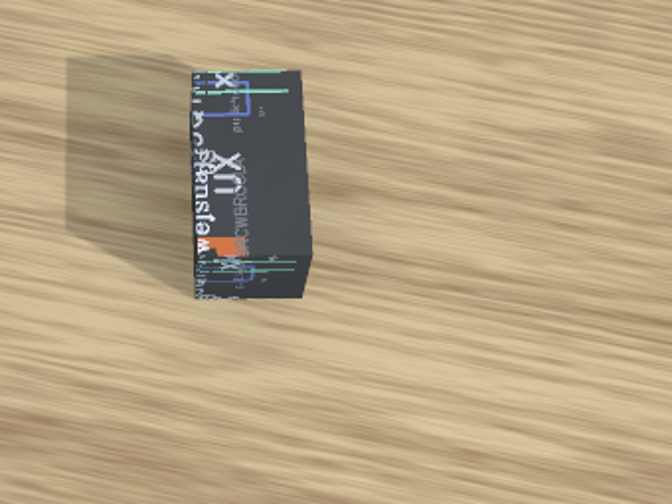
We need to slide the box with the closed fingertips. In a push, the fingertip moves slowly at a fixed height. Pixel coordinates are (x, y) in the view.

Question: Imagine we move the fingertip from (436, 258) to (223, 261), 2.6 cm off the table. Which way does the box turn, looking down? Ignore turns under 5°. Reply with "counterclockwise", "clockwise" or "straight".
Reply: clockwise
